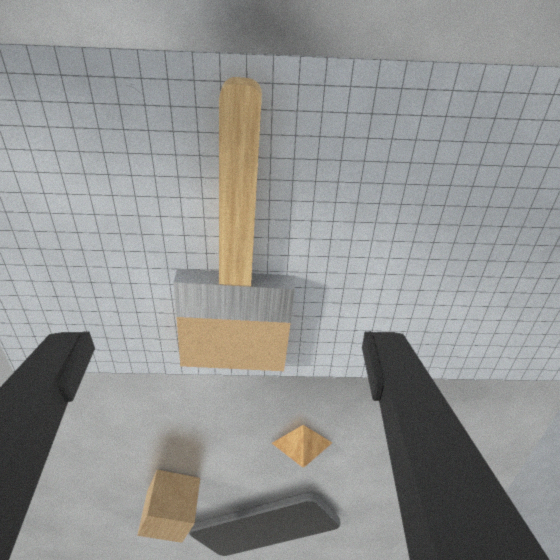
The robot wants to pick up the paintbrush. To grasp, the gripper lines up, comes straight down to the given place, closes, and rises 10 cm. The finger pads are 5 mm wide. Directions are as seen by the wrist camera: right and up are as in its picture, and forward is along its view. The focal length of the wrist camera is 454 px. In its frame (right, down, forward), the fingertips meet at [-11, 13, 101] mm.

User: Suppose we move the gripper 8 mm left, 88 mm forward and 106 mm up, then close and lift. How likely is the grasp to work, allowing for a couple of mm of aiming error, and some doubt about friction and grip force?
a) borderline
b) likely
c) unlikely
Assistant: c

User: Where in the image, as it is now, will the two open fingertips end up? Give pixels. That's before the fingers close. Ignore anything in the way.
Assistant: [161, 57] and [305, 58]

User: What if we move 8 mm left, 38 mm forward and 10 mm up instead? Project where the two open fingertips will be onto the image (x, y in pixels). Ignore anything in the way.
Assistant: [118, 289] and [313, 290]

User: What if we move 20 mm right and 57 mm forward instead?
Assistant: [217, 317] and [389, 317]
